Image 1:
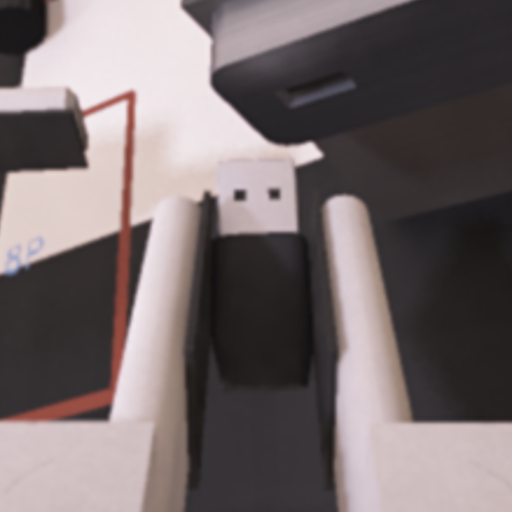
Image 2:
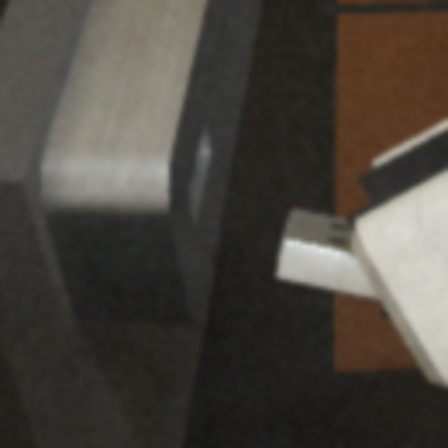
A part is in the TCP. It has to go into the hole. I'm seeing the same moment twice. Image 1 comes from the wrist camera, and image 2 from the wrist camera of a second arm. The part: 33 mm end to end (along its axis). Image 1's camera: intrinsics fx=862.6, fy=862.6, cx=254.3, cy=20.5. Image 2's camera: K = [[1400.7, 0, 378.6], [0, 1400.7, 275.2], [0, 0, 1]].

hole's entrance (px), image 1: (315, 89)
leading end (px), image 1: (255, 163)
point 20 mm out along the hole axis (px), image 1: (320, 200)
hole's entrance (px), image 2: (200, 173)
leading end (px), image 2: (283, 241)
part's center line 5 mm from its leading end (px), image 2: (327, 251)
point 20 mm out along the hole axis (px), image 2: (372, 178)
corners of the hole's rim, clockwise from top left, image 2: (205, 121), (210, 152), (194, 227), (189, 197)
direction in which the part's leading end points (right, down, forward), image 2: [-0.98, -0.21, -0.05]
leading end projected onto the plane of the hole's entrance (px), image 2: (185, 238)
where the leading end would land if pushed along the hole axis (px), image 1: (256, 106)

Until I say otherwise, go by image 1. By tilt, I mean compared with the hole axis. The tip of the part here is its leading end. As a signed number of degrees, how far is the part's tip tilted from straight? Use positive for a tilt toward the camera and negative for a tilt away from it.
+12°

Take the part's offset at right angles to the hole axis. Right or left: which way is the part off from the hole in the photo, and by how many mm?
Left, 9.7 mm

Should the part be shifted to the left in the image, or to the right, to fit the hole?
It should be shifted to the right.

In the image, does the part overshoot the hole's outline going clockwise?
Yes.

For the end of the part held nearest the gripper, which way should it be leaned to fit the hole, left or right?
left

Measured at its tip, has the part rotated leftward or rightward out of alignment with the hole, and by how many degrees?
Leftward, 2°

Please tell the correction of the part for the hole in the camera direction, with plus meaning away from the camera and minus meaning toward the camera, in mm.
-4.6 mm

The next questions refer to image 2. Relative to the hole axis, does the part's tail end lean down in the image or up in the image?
down

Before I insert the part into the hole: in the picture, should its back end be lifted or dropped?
Lifted
